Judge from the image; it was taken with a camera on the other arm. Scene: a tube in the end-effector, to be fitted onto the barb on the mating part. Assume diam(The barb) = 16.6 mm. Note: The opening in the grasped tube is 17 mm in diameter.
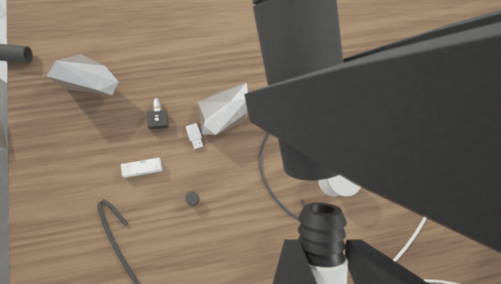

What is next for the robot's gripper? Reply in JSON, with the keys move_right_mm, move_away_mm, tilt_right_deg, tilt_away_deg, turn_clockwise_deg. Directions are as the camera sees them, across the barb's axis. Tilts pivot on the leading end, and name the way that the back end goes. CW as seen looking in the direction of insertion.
{"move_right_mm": 2.1, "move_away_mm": 4.1, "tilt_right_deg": 9, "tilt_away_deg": 13, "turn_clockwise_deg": 0}
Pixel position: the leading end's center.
[317, 164]
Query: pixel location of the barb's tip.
[322, 208]
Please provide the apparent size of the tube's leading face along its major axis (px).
70 px
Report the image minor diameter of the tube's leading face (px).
30 px
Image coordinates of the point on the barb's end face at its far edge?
[322, 202]
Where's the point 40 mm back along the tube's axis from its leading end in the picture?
[298, 36]
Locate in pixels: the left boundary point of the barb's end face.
[303, 207]
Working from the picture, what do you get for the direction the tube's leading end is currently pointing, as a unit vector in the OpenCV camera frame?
[0.21, 0.92, 0.33]
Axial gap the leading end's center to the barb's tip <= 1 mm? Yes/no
no
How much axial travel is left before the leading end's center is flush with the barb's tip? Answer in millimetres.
16.5 mm
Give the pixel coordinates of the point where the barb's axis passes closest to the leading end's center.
[324, 162]
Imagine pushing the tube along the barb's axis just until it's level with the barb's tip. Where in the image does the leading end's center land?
[315, 212]
